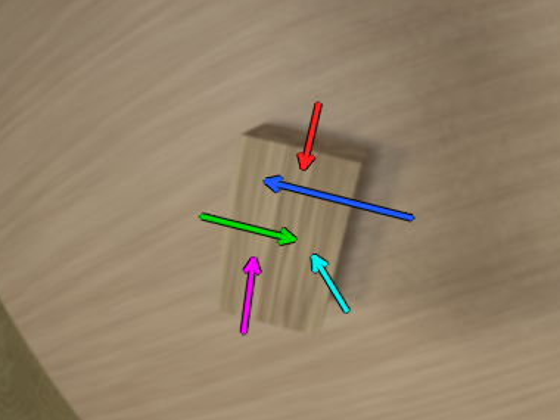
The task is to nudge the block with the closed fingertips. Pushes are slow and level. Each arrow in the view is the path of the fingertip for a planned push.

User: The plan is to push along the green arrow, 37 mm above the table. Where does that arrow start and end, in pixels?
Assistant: From (202, 216) to (293, 239)

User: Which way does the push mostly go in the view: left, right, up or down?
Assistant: right

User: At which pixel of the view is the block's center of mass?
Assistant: (289, 227)

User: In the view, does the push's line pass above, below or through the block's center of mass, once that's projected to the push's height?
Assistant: Through it

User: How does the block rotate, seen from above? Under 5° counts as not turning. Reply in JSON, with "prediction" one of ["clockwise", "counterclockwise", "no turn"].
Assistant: {"prediction": "no turn"}
